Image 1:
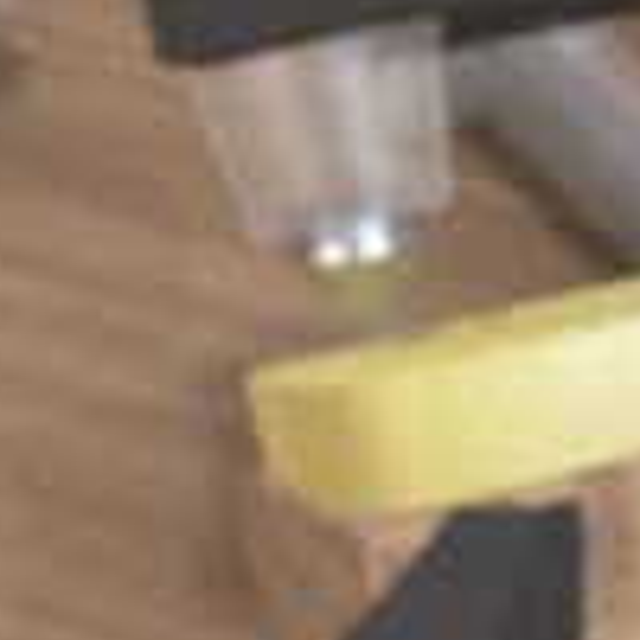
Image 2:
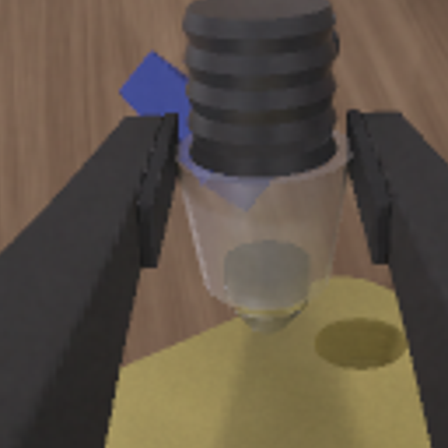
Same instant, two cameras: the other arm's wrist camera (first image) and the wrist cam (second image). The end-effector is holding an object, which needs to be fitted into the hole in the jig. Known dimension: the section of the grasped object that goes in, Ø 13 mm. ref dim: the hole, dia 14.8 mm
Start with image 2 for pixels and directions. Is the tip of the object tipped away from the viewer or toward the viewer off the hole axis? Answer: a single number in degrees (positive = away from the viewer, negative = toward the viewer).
0
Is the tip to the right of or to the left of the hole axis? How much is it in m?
0.014 m left
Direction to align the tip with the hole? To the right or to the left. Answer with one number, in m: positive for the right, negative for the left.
+0.014
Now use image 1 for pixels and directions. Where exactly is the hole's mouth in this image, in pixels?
(445, 331)
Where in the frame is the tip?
(371, 307)
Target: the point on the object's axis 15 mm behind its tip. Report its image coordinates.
(337, 158)
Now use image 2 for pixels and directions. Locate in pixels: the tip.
(268, 323)
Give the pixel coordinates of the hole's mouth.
(360, 342)
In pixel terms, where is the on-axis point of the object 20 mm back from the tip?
(264, 207)
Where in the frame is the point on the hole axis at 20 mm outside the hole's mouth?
(363, 231)
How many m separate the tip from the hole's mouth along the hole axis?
0.005 m
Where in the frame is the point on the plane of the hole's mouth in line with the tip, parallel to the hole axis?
(269, 347)
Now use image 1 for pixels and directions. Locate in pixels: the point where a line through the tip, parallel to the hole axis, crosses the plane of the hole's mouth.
(382, 353)
